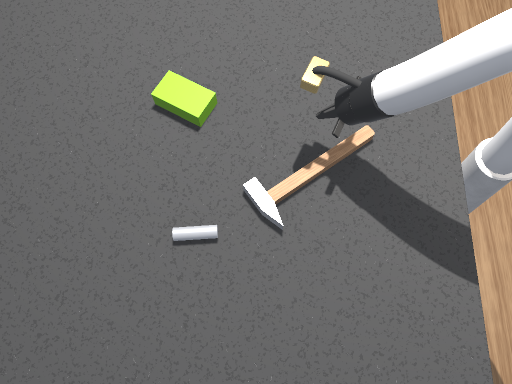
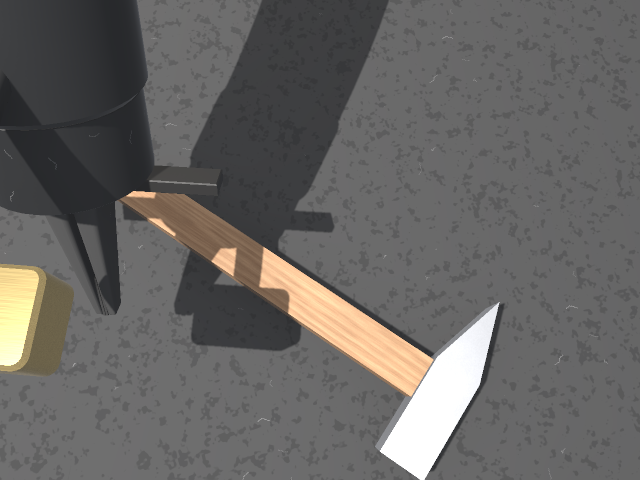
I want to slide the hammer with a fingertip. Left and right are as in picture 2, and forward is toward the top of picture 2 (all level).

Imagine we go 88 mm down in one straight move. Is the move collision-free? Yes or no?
No
